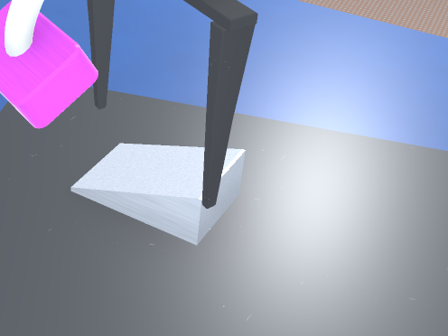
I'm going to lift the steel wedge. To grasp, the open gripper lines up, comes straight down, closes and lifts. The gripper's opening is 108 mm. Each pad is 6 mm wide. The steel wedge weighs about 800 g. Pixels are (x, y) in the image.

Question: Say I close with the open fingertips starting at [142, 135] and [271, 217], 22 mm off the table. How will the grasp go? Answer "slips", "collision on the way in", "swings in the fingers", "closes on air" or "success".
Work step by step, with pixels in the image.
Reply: Way in: clear.
The fingers overlap it by 13 mm from their tips.
They meet a corner or a slope.
That's too steep for friction to hold.
Answer: slips
